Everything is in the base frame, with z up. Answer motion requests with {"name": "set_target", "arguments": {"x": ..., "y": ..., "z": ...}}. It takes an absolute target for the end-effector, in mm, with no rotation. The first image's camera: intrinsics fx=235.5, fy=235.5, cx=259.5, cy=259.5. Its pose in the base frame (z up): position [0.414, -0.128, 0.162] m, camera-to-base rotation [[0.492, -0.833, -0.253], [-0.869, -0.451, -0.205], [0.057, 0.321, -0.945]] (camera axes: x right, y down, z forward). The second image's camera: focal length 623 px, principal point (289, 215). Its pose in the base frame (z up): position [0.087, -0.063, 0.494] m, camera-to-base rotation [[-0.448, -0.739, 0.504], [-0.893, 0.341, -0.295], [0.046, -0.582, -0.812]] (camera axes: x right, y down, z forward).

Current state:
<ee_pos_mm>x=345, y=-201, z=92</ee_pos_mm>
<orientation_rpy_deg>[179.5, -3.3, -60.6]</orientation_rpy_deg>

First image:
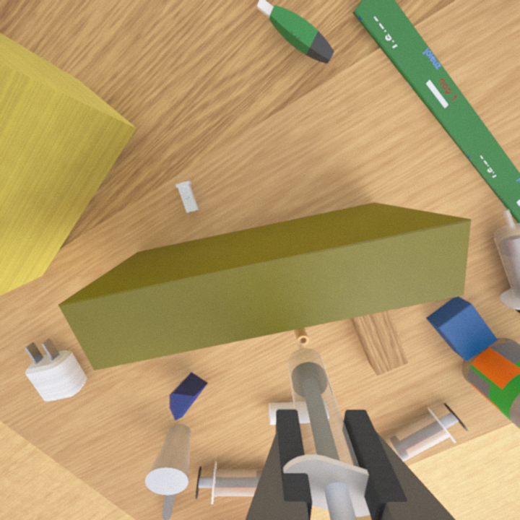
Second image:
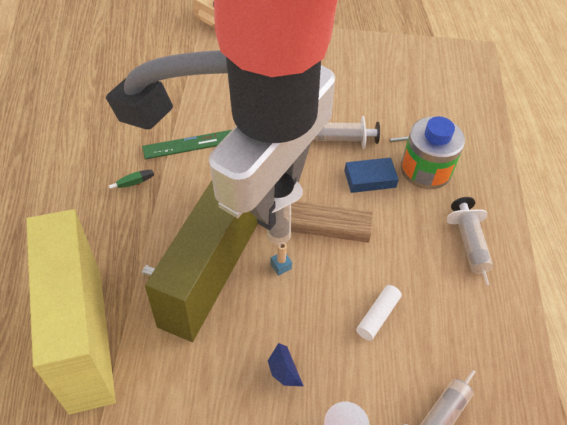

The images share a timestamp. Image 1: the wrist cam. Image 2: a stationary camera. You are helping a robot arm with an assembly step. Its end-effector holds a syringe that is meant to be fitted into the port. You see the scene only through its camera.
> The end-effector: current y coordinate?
-201
